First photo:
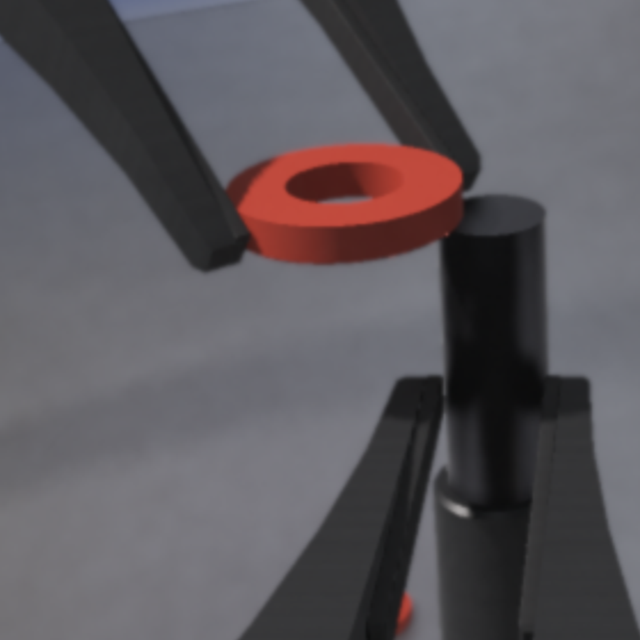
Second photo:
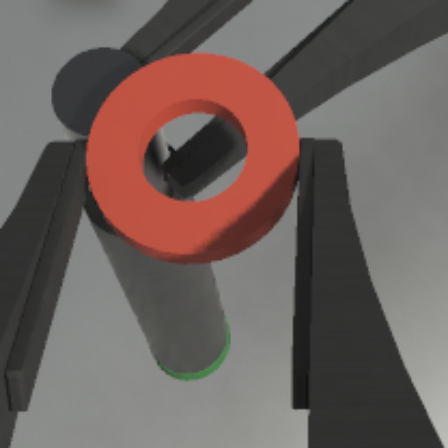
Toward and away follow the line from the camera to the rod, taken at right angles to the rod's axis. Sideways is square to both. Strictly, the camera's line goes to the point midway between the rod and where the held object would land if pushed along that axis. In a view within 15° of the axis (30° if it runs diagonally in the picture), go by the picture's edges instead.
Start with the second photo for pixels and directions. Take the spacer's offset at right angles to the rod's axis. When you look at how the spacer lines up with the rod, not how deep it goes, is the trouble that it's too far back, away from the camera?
No
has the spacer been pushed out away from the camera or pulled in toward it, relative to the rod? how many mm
pulled in toward the camera, 12.7 mm
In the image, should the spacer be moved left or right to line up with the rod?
Left
